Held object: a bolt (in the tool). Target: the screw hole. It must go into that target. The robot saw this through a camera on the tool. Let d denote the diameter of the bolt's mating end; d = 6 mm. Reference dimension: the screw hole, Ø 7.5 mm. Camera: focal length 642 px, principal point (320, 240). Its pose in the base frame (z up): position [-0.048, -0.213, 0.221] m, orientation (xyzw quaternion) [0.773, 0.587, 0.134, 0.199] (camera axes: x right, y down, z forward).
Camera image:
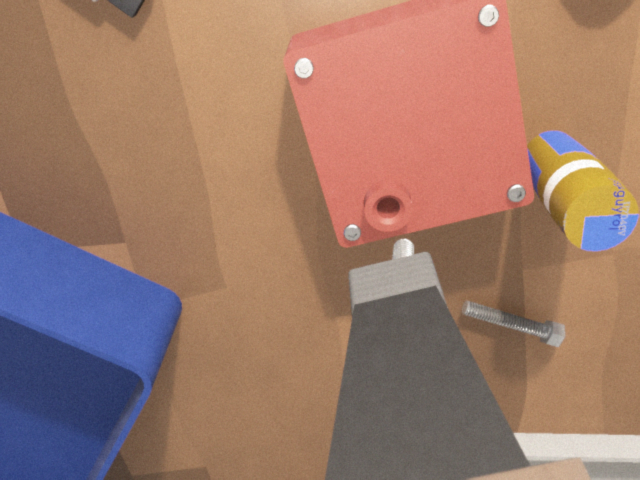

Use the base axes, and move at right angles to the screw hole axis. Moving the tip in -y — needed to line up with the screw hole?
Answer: yes

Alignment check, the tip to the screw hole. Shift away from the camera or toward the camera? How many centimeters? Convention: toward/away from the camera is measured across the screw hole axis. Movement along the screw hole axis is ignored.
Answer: 0.16 cm toward

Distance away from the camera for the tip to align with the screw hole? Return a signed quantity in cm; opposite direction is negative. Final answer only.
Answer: -0.16

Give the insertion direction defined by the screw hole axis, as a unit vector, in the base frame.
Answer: [0.00, 0.00, -1.00]

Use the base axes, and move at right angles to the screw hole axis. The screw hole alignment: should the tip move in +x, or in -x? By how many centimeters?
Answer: 0.17 cm -x

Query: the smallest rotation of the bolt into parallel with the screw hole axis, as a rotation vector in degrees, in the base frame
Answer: [-7, 3, 0]

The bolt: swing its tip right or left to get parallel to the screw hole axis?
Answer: left

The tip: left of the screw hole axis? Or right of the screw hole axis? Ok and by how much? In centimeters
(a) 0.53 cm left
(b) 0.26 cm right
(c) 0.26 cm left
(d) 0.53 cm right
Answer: b

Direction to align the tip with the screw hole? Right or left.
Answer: left
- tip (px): (403, 247)
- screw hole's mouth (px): (388, 210)
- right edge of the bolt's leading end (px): (413, 246)
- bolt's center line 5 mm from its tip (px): (403, 255)
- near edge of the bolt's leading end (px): (402, 238)
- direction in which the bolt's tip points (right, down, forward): [0.15, -0.44, 0.88]
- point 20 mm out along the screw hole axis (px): (393, 239)
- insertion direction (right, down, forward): [0.03, -0.47, 0.88]
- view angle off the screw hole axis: 25.4°
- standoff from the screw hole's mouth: 2.33 cm
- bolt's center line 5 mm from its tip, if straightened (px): (405, 256)
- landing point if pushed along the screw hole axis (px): (397, 212)
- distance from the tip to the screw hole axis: 0.30 cm
